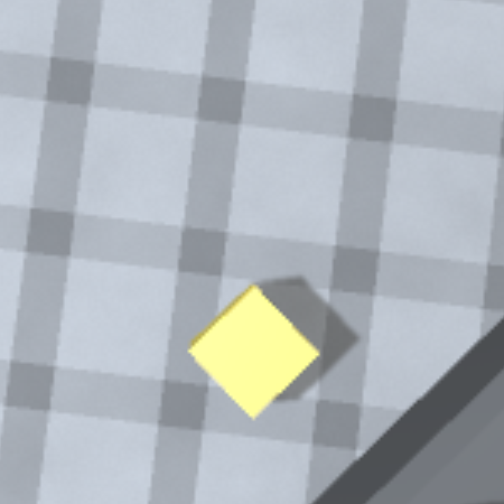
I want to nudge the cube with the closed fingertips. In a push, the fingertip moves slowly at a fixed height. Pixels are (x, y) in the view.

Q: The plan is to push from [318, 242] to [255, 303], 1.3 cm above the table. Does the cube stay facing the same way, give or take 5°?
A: No
